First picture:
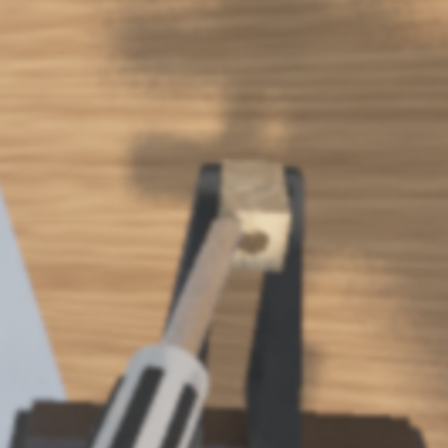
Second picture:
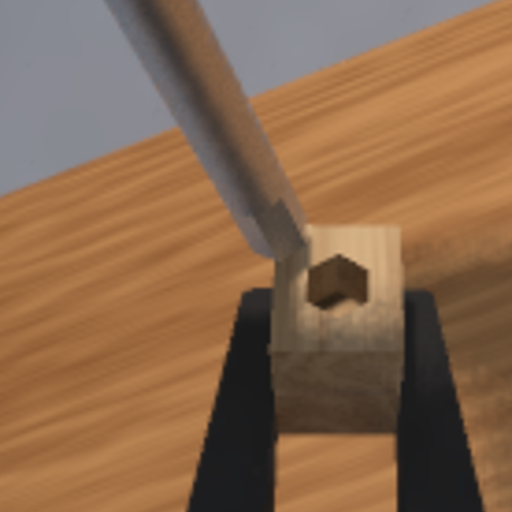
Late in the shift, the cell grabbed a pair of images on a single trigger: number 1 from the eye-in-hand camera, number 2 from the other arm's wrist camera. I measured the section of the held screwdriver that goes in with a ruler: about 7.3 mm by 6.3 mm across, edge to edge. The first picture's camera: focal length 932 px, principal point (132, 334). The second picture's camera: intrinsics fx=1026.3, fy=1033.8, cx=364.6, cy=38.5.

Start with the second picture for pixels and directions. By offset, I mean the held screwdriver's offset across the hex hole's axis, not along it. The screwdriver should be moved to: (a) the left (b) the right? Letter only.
b
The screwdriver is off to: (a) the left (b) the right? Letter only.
a
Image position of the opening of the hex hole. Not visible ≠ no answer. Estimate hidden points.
(337, 285)
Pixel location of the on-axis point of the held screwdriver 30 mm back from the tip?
(188, 66)
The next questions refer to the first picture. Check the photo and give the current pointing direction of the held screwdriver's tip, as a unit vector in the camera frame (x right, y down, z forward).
[0.29, -0.60, 0.75]
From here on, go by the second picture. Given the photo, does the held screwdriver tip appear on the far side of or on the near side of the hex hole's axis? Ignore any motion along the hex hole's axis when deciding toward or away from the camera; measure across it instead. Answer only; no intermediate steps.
Far side
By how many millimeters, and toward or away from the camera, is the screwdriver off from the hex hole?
5.2 mm away from the camera.
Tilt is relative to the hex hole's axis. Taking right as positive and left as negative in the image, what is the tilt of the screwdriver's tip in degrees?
15°
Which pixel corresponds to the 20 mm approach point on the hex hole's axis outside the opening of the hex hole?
(338, 184)
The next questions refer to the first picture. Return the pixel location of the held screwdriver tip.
(228, 229)
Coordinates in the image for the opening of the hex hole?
(253, 241)
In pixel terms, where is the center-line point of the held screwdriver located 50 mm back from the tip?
(171, 368)
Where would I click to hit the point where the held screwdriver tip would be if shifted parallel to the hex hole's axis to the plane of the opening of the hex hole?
(227, 223)
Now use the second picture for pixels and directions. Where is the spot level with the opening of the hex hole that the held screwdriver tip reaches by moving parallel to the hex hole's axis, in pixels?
(282, 248)
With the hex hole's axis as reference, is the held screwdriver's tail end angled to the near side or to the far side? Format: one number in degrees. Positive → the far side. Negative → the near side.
2
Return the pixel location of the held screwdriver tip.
(281, 236)
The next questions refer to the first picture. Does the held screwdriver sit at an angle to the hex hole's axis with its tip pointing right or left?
Right
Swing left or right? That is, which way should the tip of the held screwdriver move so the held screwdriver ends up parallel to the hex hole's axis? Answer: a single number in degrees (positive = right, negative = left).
-14
